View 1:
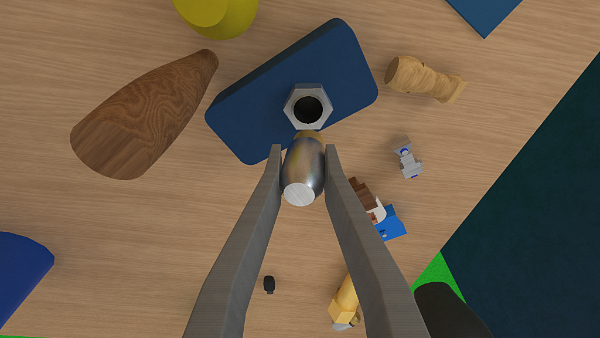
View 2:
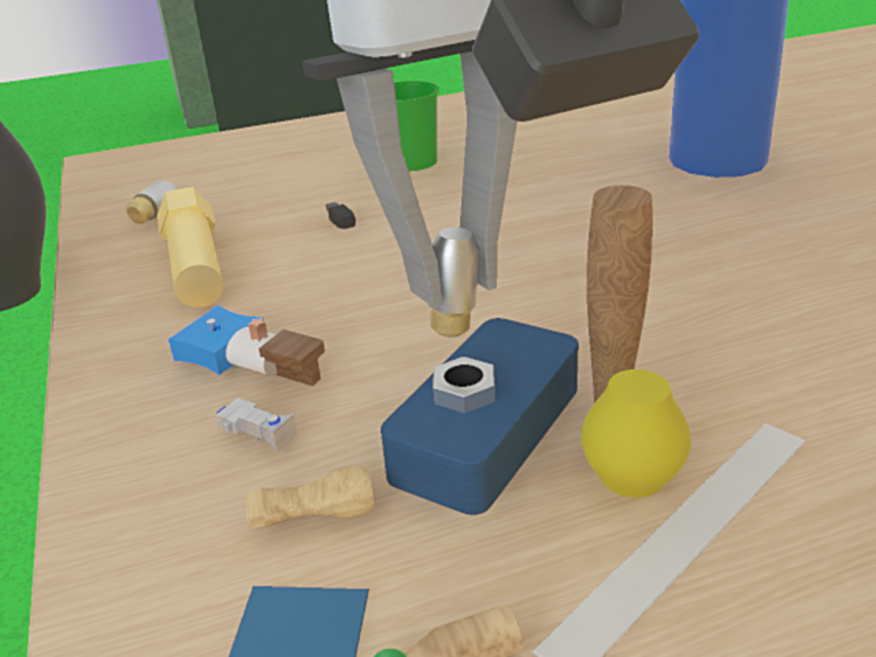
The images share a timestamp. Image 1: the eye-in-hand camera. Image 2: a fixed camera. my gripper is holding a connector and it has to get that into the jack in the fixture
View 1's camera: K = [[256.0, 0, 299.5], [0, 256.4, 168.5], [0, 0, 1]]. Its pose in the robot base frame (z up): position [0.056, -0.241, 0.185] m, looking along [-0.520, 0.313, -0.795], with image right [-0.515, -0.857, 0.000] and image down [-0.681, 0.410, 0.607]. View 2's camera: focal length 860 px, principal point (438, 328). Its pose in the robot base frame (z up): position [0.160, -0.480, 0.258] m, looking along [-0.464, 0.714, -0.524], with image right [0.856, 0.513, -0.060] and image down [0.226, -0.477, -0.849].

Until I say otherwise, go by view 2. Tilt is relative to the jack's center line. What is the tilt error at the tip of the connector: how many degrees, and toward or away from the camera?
3° toward the camera

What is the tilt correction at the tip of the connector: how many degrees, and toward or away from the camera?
3° away from the camera

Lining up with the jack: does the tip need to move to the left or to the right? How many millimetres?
Right, 5.0 mm

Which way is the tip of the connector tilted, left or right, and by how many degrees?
Left, 6 degrees

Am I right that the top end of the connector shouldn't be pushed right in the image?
Yes

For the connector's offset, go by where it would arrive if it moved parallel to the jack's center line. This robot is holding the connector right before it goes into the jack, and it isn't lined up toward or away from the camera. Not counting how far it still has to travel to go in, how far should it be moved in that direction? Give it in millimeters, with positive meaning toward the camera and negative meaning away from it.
+9.3 mm

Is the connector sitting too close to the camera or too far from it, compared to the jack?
Too far

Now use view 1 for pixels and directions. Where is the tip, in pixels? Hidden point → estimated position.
(308, 140)

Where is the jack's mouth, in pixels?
(308, 110)

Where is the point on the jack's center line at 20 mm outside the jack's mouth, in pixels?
(309, 125)

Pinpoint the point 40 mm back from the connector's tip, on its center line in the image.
(300, 185)

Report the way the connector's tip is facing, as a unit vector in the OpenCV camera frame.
[0.12, -0.60, 0.79]

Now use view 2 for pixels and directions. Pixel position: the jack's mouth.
(463, 375)

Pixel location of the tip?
(449, 330)

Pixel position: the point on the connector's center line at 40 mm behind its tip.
(454, 247)

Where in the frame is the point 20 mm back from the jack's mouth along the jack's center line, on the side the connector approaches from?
(461, 337)

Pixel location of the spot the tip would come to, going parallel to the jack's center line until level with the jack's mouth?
(451, 364)

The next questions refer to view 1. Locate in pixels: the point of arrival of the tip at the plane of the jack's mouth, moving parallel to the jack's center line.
(308, 125)

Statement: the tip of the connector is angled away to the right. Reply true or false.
true
